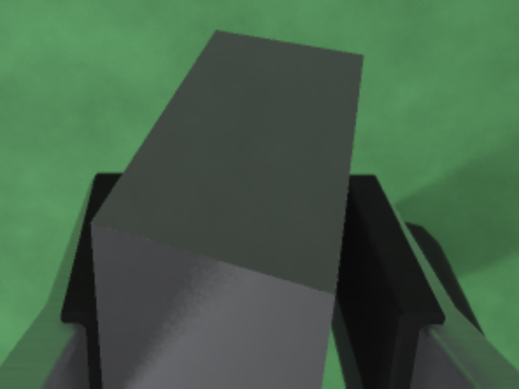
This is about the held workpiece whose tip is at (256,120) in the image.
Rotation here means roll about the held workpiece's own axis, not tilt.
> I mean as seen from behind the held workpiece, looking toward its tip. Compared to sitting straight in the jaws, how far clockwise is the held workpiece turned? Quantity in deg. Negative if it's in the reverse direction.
-19
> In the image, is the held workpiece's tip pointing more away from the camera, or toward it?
Toward
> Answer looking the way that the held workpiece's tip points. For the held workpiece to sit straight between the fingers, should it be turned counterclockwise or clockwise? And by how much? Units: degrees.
19° clockwise
